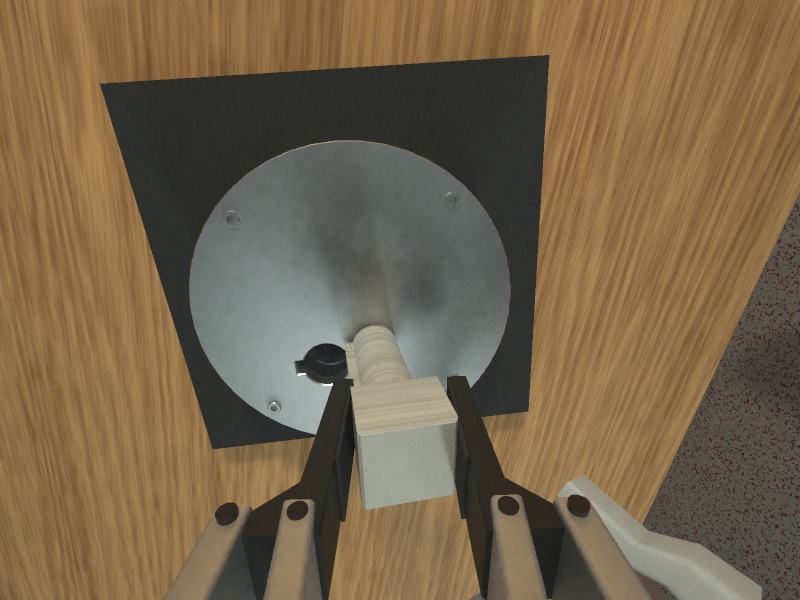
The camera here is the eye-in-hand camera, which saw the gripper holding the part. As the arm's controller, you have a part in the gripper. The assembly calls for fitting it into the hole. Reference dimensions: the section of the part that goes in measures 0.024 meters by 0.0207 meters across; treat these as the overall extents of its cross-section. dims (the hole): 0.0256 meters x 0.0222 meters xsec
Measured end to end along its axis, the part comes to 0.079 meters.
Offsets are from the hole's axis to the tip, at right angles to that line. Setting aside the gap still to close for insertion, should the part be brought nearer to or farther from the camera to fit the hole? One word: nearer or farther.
farther
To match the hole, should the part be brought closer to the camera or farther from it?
Farther
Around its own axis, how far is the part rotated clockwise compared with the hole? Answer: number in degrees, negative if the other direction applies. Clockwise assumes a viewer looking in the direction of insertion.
3
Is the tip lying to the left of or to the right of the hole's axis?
Right
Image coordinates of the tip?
(374, 344)
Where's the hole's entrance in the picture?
(327, 364)
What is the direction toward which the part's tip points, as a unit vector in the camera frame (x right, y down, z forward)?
[-0.19, -0.35, 0.92]
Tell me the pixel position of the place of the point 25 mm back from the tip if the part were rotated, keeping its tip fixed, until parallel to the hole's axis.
(376, 372)
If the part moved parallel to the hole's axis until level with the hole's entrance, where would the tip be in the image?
(374, 343)
